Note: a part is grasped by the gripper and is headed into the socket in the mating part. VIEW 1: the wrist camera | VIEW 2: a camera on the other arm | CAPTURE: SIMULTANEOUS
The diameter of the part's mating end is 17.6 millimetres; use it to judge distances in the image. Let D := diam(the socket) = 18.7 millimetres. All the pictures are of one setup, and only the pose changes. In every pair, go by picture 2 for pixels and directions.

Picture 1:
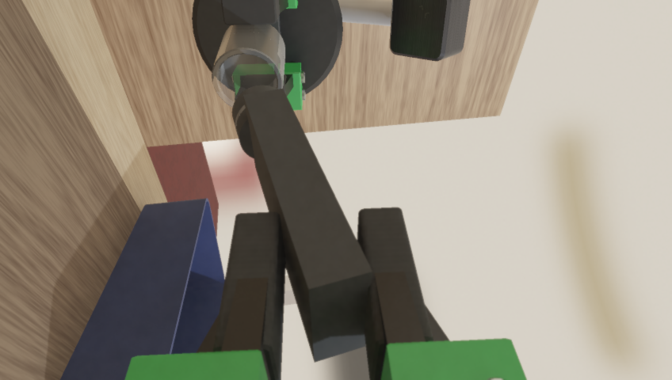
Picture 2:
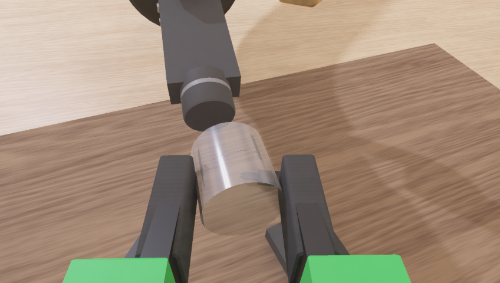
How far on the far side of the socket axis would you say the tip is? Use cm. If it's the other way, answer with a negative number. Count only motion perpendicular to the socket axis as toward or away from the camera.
-0.51

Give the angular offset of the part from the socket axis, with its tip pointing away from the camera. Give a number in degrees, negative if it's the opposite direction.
15.1
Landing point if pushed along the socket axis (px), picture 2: (215, 140)

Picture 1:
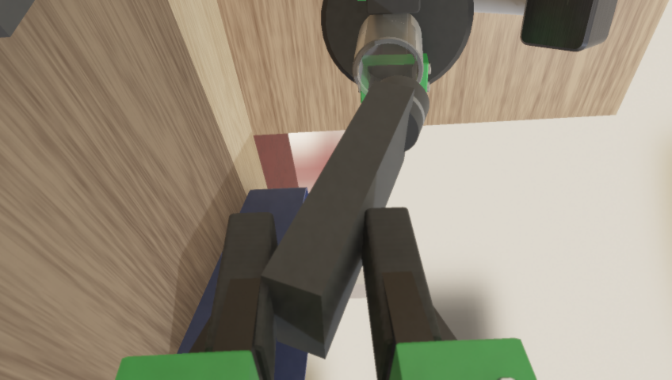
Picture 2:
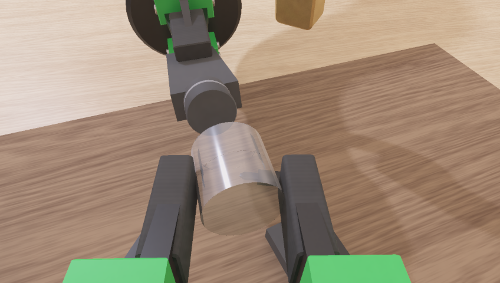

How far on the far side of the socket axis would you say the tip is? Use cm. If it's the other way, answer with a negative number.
-0.48

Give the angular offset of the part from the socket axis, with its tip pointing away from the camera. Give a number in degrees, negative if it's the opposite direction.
-13.6
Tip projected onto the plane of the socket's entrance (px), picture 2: (219, 140)

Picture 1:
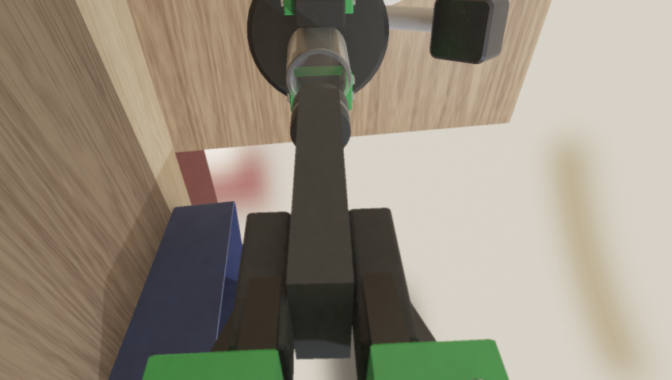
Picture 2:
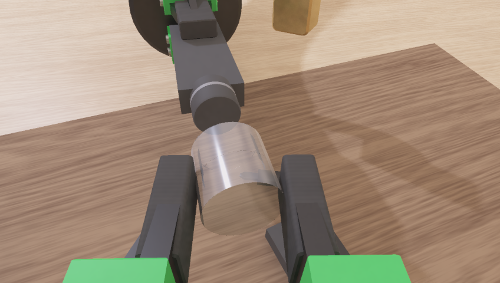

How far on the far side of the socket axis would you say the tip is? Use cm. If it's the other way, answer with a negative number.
0.00

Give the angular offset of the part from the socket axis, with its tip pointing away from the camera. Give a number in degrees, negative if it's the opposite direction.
-1.4
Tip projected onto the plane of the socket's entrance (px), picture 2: (226, 149)

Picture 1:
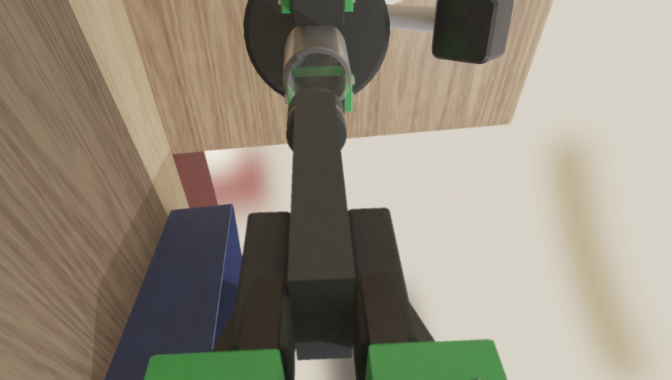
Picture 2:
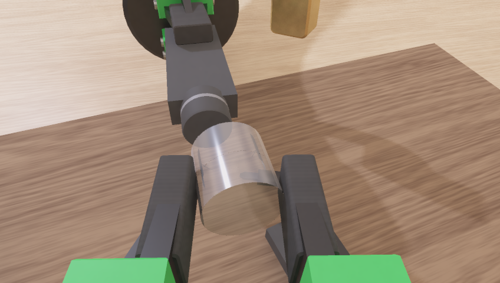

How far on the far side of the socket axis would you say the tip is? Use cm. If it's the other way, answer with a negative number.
0.03

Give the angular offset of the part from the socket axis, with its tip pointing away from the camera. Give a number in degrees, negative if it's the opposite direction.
-0.2
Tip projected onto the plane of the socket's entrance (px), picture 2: (213, 153)

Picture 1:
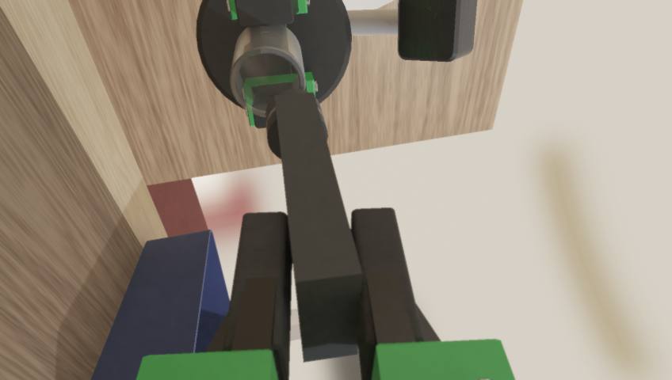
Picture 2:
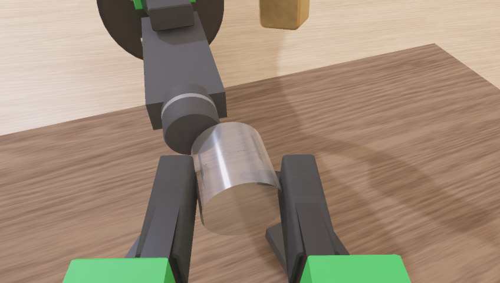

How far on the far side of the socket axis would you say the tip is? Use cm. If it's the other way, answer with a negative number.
-0.76

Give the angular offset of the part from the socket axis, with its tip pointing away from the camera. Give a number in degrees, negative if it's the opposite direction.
2.4
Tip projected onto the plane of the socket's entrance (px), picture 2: (194, 138)
